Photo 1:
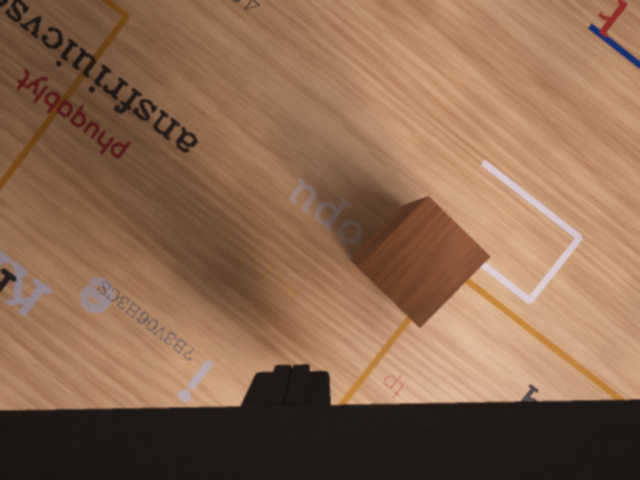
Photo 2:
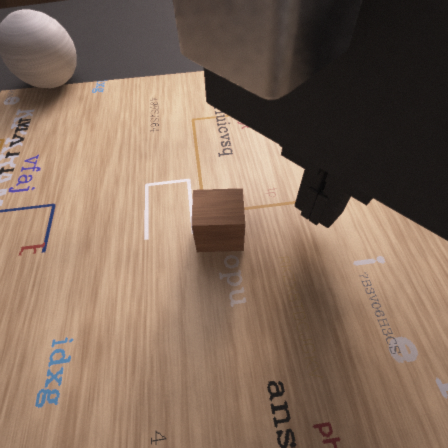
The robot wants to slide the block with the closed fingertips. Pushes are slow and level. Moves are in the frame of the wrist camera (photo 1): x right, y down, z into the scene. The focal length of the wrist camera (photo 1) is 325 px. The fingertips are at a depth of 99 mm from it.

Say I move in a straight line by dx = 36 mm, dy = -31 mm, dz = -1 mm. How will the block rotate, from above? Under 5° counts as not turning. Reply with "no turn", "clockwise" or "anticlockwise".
anticlockwise

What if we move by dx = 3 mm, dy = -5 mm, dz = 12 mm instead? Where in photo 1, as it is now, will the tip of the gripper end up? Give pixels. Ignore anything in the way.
(304, 363)

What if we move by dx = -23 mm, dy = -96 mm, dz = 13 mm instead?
(230, 98)
